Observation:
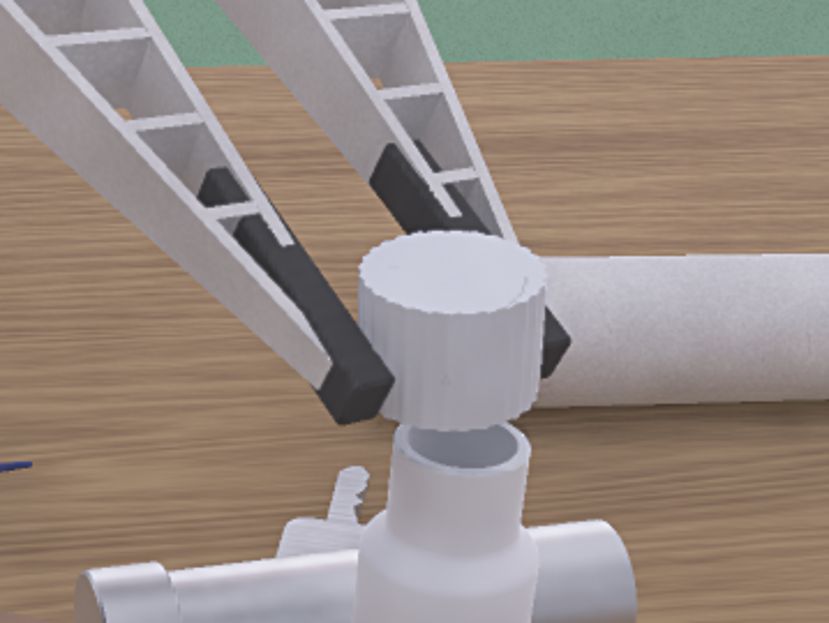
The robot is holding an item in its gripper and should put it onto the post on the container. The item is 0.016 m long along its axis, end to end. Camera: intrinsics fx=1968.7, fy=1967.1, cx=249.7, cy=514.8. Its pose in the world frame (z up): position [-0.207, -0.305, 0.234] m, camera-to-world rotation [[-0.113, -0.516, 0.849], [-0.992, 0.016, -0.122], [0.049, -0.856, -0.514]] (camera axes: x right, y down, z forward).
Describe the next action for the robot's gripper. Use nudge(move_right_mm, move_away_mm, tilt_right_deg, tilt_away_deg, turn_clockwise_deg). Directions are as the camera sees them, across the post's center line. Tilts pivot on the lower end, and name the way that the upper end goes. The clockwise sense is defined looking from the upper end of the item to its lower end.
nudge(2.7, 2.5, 3, 3, 0)
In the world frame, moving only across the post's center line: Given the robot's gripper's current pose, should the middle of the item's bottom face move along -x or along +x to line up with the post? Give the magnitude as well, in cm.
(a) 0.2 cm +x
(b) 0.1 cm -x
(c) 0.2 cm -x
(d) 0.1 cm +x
a
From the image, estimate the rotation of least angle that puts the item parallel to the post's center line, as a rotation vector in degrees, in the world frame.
[4, 2, 0]
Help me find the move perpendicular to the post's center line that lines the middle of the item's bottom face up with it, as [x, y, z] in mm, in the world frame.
[1.7, -3.2, 0.0]
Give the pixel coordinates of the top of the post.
[462, 440]
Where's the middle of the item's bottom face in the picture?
[447, 385]
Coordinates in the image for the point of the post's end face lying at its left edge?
[394, 433]
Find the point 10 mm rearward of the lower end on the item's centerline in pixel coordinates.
[450, 312]
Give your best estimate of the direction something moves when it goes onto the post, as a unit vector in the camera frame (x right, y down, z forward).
[-0.05, 0.86, 0.51]
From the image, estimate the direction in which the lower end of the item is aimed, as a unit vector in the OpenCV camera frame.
[0.01, 0.83, 0.55]
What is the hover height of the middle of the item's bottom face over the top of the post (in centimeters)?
0.9
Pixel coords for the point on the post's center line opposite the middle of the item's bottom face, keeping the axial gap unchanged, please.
[469, 378]
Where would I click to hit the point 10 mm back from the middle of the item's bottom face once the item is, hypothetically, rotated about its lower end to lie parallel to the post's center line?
[455, 310]
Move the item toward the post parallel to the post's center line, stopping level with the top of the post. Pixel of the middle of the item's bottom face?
[440, 448]
